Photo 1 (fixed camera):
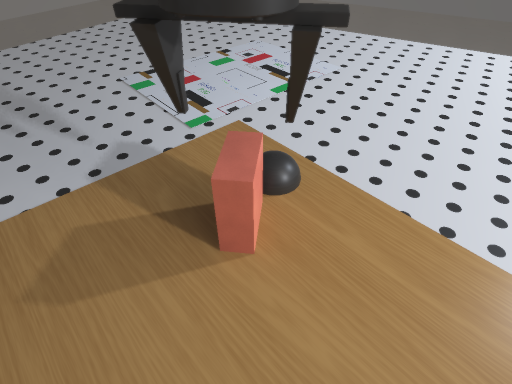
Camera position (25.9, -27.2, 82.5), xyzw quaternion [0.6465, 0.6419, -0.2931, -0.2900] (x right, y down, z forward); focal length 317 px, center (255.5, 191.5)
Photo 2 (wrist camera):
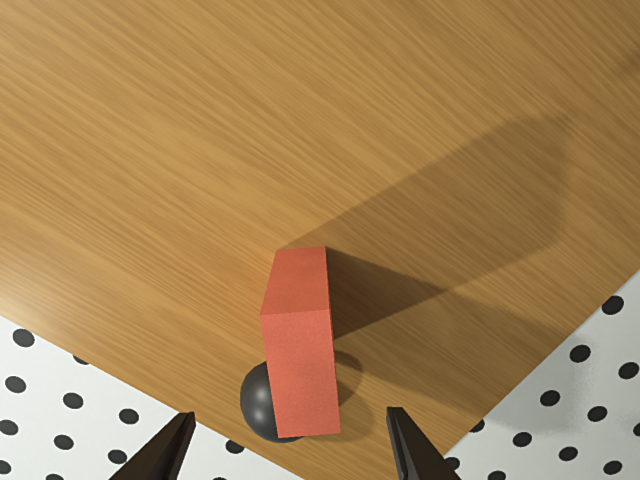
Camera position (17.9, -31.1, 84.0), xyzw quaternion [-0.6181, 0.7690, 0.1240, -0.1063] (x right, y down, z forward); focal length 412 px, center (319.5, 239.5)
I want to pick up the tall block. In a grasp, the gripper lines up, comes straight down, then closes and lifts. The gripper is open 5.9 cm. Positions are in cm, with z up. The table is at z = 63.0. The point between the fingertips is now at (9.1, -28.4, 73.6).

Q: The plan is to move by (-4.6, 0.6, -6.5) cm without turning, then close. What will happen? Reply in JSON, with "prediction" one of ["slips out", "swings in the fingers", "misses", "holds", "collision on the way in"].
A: {"prediction": "holds"}
